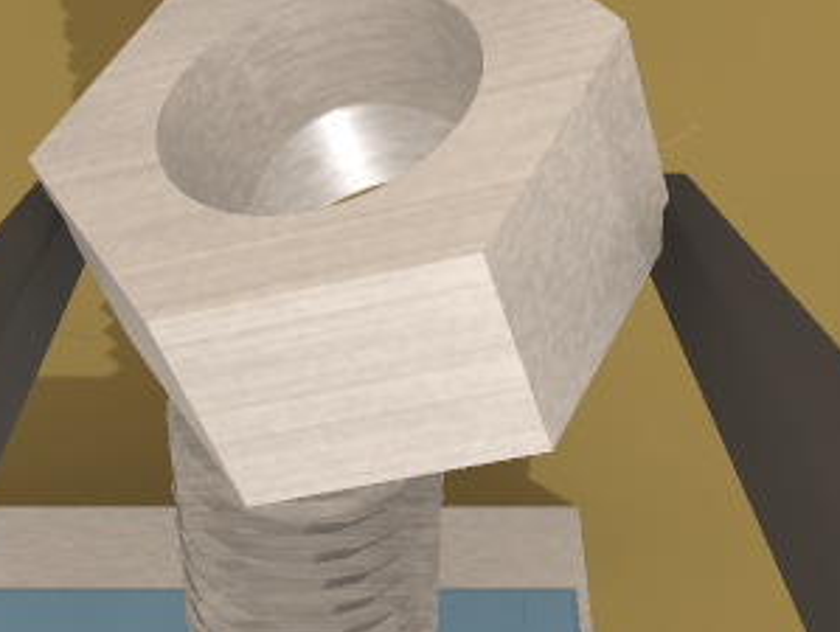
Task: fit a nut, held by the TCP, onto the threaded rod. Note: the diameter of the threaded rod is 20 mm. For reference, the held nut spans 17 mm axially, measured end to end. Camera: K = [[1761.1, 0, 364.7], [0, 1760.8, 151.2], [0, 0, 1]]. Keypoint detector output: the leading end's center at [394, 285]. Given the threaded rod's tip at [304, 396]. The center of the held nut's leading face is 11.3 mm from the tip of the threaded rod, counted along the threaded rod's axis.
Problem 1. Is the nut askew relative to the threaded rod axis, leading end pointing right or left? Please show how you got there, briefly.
Leading end at [394, 285]
10 mm back along its center line: [350, 176]
If it were straight, that would be at [396, 171]
The difference has a component of 45.7 px left
At about 16.24 px/mm, that's 45.7 / 16.24 = 2.8 mm
Its rear end leans asin(2.8 / 10) = 16° that way, so its leading end points right
Answer: Right
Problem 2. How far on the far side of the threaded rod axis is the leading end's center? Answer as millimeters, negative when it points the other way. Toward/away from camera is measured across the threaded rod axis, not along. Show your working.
Leading end at [394, 285], threaded rod at [304, 396]
Gap along the axis ≈ 11.3 mm
Pushed straight on, it lands at [393, 399]
Its miss has a component of 3.4 px towards the camera
Scale that way ≈ 10.99 px/mm
Offset = 3.4 / 10.99 = 0.3 mm
Answer: -0.3
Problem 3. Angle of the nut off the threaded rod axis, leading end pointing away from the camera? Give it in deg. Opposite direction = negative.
0
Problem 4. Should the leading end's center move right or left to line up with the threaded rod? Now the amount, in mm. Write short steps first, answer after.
Leading end at [394, 285], threaded rod at [304, 396]
Gap along the axis ≈ 11.3 mm
Pushed straight on, it lands at [393, 399]
Its miss has a component of 88.2 px right
Scale that way ≈ 14.38 px/mm
Offset = 88.2 / 14.38 = 6.1 mm
Answer: Left, 6.1 mm
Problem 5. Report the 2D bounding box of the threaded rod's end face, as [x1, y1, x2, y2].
[174, 303, 434, 501]
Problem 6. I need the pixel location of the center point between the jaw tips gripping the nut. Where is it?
[365, 212]
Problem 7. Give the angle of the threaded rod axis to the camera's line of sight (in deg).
41 degrees
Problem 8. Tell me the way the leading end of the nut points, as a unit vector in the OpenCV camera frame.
[0.28, 0.72, 0.64]
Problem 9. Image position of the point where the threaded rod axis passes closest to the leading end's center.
[300, 282]
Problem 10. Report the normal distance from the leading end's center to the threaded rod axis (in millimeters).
6.1 mm
